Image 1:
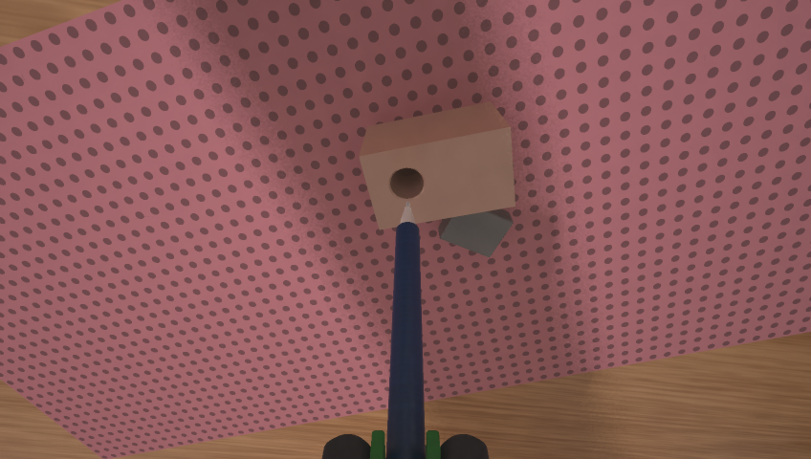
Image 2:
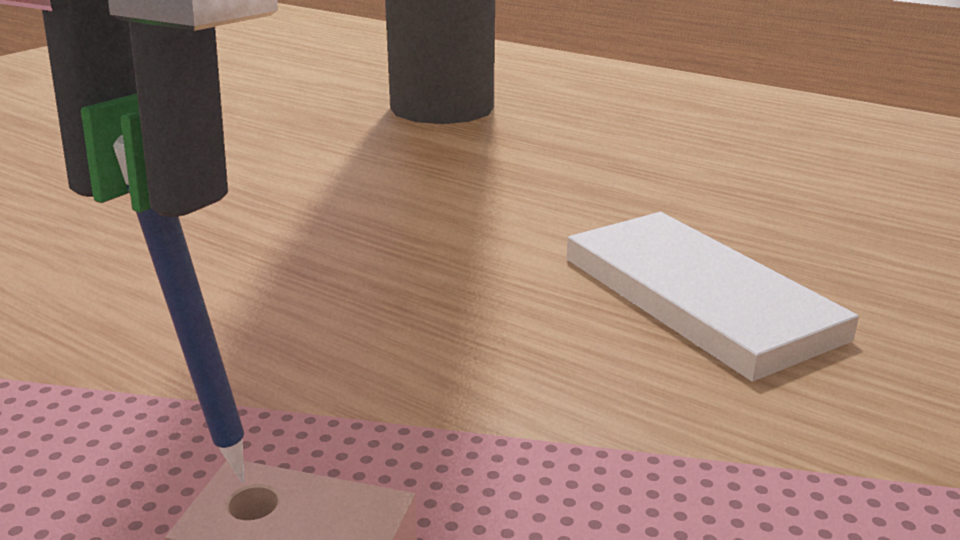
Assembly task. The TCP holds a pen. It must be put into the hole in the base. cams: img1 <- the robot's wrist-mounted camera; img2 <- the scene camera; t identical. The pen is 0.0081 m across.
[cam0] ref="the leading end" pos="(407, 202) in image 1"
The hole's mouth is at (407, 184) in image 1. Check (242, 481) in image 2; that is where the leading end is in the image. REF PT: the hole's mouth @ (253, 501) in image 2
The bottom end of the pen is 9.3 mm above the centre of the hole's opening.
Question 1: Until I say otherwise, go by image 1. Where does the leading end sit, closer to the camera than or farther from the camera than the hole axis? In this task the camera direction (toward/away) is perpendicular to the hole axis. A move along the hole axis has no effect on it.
Farther

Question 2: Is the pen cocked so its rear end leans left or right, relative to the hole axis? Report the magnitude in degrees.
1° left

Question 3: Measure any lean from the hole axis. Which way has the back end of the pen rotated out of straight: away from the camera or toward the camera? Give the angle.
Away from the camera, 9°

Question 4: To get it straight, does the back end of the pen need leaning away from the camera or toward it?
Toward the camera
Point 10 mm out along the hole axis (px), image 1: (407, 195)
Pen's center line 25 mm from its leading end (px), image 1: (407, 247)
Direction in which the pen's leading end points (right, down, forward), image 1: [0.01, -0.64, 0.76]
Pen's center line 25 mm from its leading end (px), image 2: (220, 412)
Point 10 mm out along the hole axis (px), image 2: (249, 472)
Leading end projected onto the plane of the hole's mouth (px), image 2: (246, 508)
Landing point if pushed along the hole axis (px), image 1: (407, 191)

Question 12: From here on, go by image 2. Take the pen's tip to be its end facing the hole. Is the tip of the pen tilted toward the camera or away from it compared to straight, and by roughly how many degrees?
Away from the camera, 6°
